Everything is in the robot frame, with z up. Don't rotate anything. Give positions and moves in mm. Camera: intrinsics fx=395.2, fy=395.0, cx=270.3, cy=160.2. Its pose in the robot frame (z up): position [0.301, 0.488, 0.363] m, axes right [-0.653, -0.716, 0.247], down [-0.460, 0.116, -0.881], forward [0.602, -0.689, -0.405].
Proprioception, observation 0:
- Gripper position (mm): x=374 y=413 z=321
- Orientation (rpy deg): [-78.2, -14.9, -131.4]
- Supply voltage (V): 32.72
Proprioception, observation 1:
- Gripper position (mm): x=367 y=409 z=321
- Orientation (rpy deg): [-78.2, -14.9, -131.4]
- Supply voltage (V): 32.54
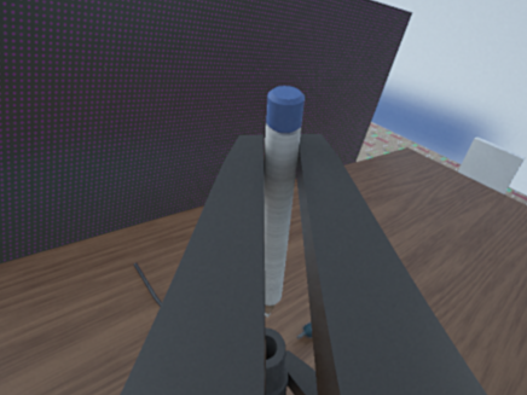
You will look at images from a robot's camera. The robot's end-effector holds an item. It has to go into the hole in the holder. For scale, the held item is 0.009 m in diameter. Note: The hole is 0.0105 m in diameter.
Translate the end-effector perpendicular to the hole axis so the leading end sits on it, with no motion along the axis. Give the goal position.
x=365 y=412 z=320
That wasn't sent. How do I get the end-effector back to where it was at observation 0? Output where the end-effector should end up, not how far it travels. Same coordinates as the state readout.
x=374 y=413 z=321
